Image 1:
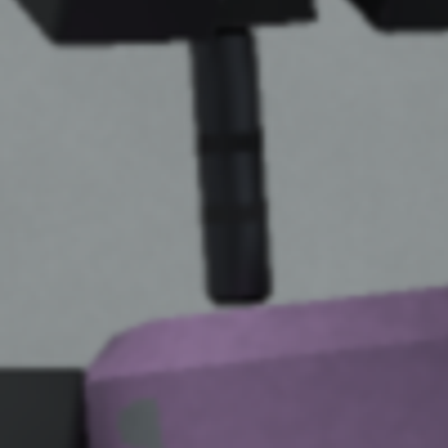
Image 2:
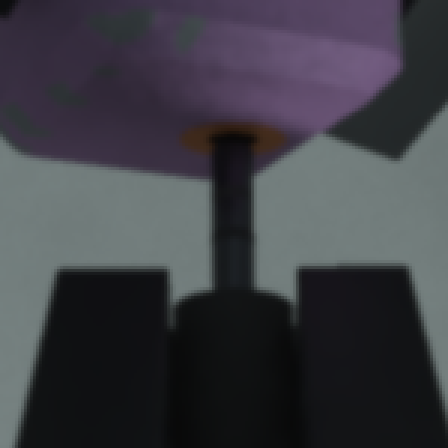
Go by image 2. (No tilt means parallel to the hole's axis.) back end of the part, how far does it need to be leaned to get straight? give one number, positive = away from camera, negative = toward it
+6°
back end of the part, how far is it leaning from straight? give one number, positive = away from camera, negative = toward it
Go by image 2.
-6°
